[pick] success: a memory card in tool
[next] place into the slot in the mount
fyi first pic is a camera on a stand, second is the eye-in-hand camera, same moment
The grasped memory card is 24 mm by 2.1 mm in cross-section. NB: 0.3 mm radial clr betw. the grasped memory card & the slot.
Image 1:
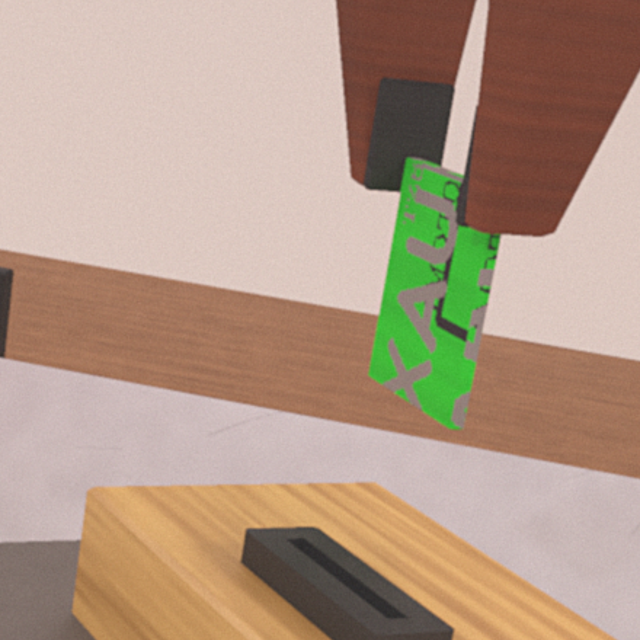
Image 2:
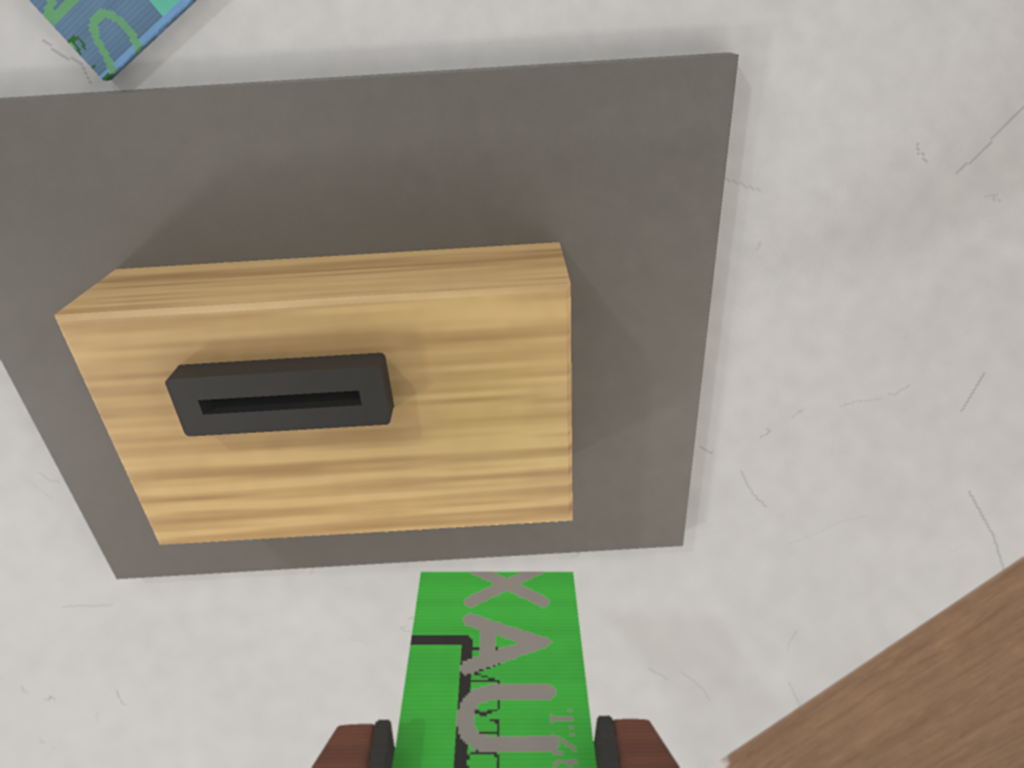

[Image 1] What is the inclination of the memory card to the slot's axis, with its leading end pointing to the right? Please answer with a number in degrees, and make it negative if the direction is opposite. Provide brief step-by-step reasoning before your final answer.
Leading end at (413,402)
30 mm back along its center line: (453,188)
If it were straight, that would be at (451,187)
The difference has a component of 1.6 px to the right
At about 7.58 px/mm, that's 1.6 / 7.58 = 0.2 mm
Its tail end leans asin(0.2 / 30) = 0° that way
So: 0

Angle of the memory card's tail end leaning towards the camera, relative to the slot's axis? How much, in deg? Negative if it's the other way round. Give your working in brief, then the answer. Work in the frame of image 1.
If it were straight, the memory card would be seen about 76° from end-on
It's seen about 75° from end-on
Its tail end leans 76 - 75 = 1° nearer to the camera, so its leading end points further from the camera
So: +1

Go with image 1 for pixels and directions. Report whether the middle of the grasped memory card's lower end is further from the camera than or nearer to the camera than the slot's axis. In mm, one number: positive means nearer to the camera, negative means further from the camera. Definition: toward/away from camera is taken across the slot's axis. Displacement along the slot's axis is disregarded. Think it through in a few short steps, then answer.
Image 1: leading end at (413,402), slot at (343,576)
Image 2: leading end at (497,575), slot at (280,402)
Let g be the gap along the axis, d the offset away from image 1's camera, and s the offset to the right in image 1
s ≈ 4.9 mm
In image 1 it looks 25.5 mm out along the axis: 0.94 g + 0.34 d = 25.5
In image 2 it looks 41.2 mm across the axis (right is positive): 1.0 d + 0.01 s = 41.2
Solving: g = 12.2 mm, d = 41.2 mm
So: -41.2

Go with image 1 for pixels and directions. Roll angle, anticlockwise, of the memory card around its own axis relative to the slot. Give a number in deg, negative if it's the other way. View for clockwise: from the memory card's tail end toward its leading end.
-4
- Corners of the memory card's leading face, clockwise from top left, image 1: (367,376), (380,376), (463,430), (449,429)
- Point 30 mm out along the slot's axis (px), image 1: (385,330)
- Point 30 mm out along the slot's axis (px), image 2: (206,545)
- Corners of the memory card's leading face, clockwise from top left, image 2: (420,570), (573,570), (572,579), (421,579)
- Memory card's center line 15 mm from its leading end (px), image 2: (496,658)
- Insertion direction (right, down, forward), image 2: [-0.03, -0.52, 0.86]
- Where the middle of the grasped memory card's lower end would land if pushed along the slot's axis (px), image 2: (496,521)
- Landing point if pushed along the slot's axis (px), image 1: (398,484)
